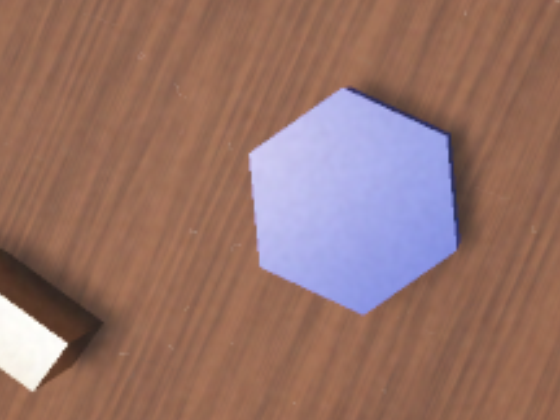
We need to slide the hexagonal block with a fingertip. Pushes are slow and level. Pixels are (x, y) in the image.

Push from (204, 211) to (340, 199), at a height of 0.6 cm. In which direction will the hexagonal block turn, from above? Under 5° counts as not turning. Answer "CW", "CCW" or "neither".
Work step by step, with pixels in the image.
In the image, it goes mostly right.
The center of mass is at (357, 198).
The push's line passes through the center of mass.
Pushing right, through the center of mass, slides it with almost no turn.
Answer: neither
